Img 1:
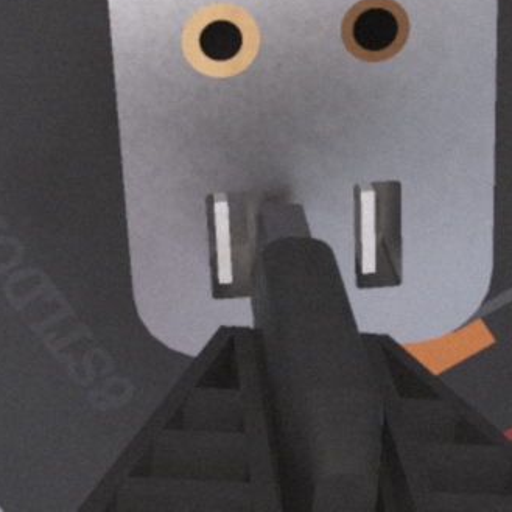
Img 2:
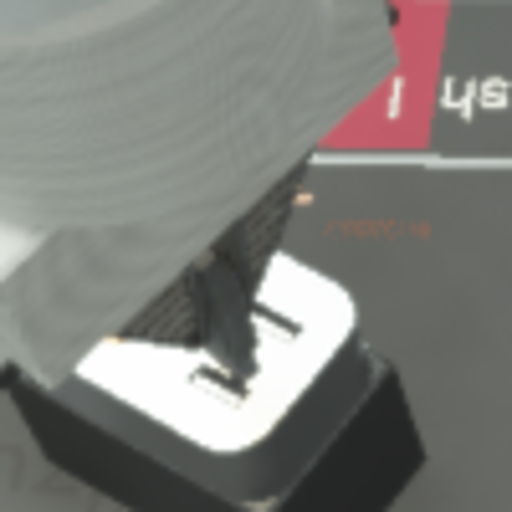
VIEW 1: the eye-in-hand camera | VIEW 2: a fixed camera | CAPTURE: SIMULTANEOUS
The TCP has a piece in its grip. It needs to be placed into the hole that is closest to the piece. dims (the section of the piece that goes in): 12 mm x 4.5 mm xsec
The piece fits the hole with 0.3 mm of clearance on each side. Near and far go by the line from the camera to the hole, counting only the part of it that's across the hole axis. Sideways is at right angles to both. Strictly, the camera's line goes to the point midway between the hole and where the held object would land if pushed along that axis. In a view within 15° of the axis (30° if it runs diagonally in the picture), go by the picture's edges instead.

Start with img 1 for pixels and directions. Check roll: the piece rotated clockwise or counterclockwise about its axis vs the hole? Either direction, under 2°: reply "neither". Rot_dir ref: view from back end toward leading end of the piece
Clockwise
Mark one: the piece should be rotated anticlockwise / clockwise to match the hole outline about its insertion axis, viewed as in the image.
anticlockwise
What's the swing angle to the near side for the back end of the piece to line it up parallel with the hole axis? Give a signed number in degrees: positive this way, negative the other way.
+1
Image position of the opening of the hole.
[232, 246]
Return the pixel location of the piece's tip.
[276, 254]
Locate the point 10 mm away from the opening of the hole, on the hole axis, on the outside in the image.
[240, 293]
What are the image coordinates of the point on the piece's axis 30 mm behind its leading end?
[317, 436]
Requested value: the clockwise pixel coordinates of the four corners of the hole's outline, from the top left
[205, 194], [253, 190], [258, 296], [211, 300]
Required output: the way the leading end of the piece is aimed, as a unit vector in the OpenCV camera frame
[-0.03, -0.34, 0.94]
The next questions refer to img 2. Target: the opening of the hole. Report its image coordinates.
[219, 385]
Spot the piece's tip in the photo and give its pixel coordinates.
[231, 360]
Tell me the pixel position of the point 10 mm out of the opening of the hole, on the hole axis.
[207, 358]
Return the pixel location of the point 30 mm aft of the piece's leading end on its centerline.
[198, 279]
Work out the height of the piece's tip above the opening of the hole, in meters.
0.0025 m
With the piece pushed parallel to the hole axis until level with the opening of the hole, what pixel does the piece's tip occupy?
[234, 367]
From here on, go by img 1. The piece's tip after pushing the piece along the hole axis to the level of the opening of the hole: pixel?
[273, 242]
